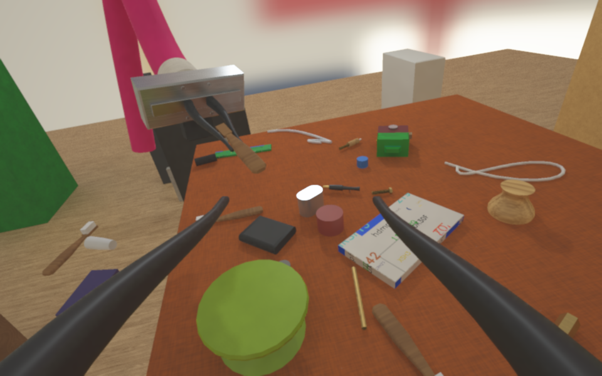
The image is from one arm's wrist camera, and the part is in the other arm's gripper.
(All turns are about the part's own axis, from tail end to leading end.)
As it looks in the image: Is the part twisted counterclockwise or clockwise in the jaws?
counterclockwise
